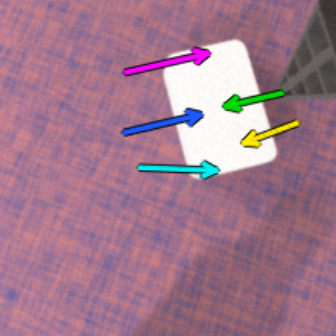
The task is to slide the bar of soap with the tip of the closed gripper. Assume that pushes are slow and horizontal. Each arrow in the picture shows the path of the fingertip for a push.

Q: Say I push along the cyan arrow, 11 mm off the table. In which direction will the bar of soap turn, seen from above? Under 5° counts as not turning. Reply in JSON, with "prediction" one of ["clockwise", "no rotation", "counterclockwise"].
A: {"prediction": "counterclockwise"}
